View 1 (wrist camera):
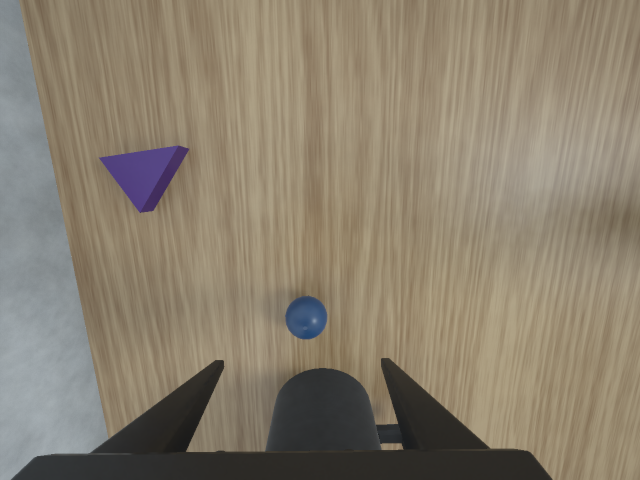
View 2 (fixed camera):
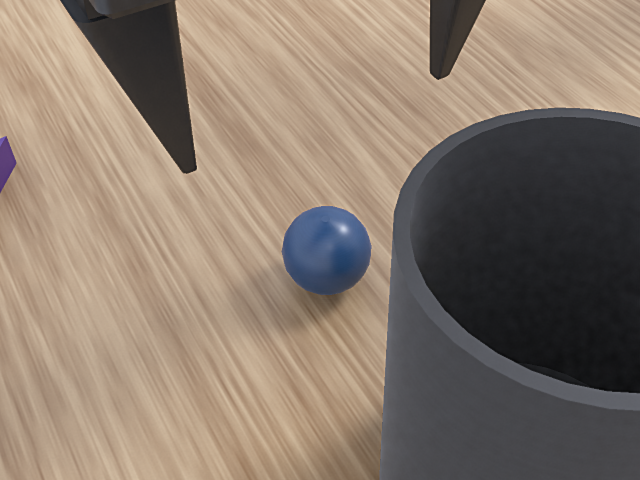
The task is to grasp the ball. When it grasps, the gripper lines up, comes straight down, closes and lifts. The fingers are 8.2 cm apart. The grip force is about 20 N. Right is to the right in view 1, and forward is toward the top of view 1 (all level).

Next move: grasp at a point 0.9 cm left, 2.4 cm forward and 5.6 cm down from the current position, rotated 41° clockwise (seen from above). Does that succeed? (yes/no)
no
